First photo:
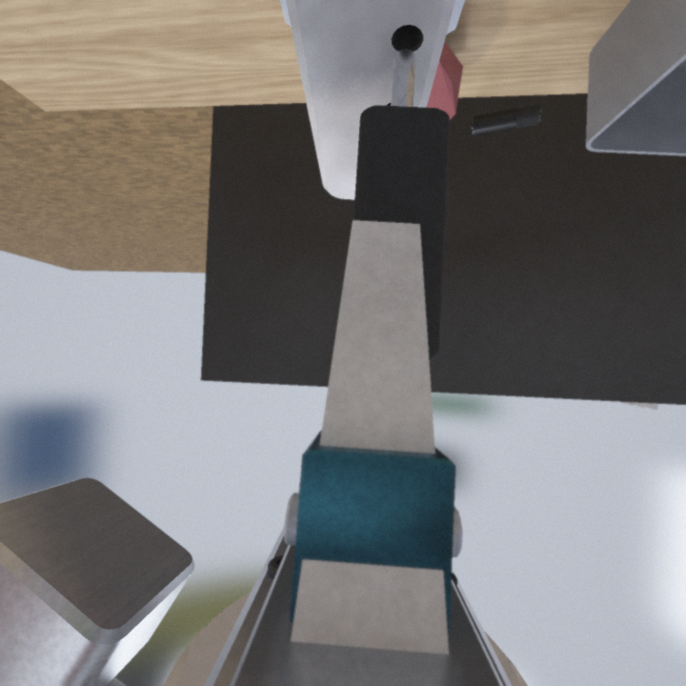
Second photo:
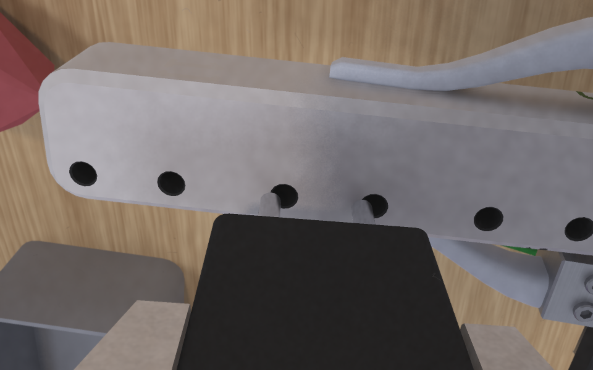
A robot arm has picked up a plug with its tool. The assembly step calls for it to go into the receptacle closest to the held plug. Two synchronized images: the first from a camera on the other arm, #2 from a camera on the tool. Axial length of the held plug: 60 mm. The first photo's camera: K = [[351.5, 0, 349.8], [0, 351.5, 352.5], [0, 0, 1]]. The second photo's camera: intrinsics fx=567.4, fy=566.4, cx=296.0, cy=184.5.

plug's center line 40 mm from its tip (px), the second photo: (322, 344)
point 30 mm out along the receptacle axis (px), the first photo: (392, 216)
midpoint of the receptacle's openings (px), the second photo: (328, 201)
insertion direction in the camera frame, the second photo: [0.08, -0.48, 0.87]
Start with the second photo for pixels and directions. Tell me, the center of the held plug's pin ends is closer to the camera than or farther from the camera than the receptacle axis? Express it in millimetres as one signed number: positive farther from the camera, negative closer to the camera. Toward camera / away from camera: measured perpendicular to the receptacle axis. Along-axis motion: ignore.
0
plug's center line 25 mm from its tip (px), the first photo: (392, 203)
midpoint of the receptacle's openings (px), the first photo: (401, 79)
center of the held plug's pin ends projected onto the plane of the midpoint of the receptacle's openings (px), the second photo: (316, 199)
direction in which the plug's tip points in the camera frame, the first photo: [0.07, -0.99, 0.08]
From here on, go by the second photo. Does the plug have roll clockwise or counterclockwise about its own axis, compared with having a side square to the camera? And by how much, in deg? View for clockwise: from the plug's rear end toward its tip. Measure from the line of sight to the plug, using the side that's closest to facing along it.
clockwise, 8 deg
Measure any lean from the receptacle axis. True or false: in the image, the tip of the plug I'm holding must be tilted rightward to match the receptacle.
True
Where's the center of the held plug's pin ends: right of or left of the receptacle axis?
left
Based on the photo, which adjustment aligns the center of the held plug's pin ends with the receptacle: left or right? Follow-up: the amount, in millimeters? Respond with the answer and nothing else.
right, 3 mm
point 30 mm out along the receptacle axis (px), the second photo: (324, 293)
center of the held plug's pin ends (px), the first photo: (399, 96)
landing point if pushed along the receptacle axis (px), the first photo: (399, 88)
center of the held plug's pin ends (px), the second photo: (316, 203)
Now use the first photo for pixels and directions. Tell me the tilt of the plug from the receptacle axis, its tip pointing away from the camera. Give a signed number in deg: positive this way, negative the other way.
+4
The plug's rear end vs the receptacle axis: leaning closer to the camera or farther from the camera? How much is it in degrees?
closer, 4 deg
